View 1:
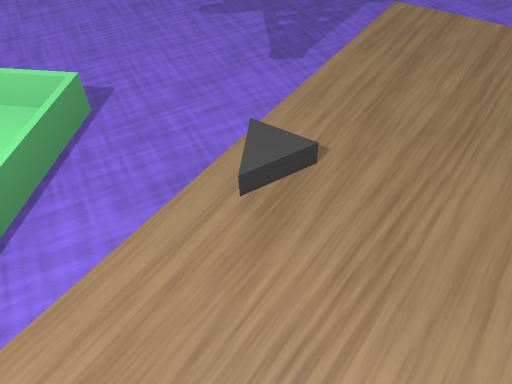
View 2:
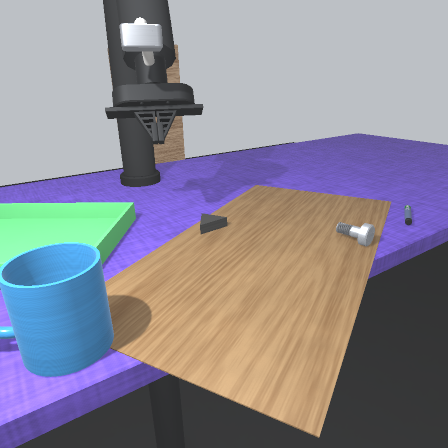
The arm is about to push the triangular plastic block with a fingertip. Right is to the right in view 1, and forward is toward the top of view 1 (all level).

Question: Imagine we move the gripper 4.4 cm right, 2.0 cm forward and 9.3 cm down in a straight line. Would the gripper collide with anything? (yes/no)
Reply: no
